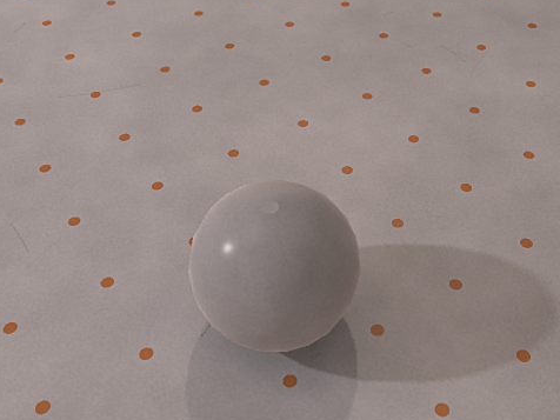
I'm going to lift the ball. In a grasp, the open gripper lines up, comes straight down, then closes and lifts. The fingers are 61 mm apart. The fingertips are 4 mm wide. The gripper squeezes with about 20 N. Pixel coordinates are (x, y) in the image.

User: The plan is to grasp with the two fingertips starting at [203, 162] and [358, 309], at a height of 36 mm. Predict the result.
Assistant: It slips out of the fingers as they lift.
